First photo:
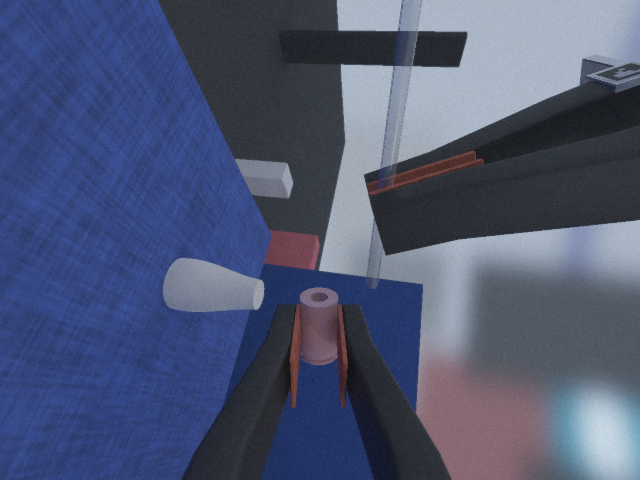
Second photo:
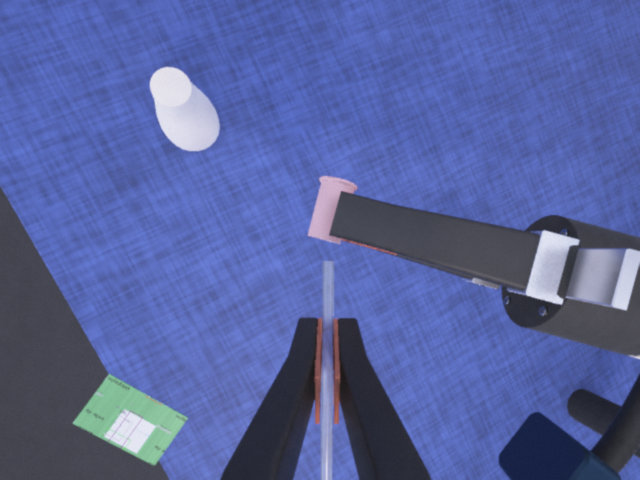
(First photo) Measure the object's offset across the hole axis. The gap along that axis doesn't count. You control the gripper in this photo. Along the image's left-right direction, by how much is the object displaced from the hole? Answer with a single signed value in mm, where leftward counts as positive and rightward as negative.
-25 mm

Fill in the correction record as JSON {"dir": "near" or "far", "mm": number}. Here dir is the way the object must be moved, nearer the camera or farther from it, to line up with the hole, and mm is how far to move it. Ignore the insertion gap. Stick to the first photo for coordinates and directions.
{"dir": "far", "mm": 3}

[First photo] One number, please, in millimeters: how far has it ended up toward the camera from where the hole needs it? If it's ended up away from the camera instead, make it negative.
+3 mm

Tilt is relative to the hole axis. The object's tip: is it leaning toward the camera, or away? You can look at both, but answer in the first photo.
away
